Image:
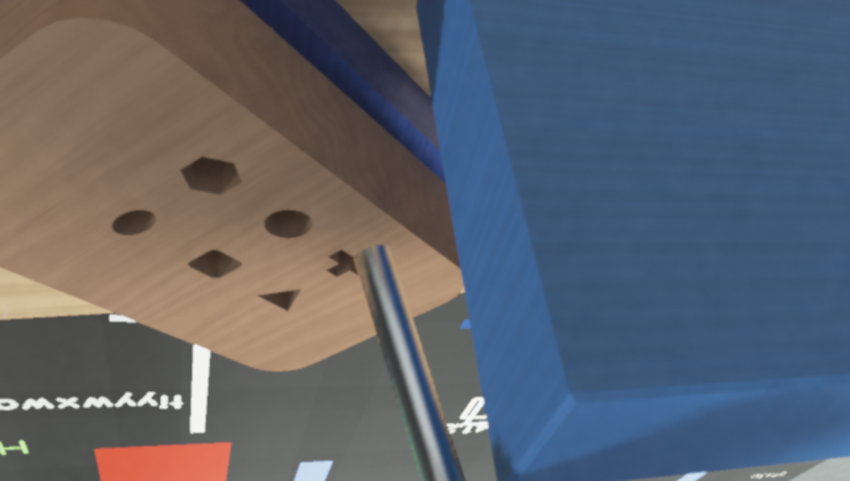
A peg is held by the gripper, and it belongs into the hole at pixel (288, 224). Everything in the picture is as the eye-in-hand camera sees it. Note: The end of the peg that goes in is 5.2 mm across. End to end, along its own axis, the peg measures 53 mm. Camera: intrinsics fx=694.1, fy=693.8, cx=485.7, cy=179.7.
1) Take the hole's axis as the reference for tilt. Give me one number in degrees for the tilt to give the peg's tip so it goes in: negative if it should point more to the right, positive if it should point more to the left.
-13°
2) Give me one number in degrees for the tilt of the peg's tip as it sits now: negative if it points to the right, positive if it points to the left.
+13°
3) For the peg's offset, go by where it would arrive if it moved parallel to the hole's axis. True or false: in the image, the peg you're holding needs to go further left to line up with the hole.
True
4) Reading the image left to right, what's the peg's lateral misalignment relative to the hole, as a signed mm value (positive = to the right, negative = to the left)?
+12 mm
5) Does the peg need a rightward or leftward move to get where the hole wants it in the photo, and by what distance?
Leftward, 12 mm
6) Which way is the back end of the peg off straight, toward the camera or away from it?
Away from the camera, by 12°.
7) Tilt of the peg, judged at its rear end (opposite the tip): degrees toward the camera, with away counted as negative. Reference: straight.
-12°
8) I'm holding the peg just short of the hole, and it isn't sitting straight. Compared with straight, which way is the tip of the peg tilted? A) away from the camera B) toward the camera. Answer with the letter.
B
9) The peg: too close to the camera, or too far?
Too close
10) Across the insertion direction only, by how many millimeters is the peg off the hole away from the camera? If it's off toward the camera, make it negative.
-2 mm
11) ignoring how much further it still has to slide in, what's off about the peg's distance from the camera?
it's too close
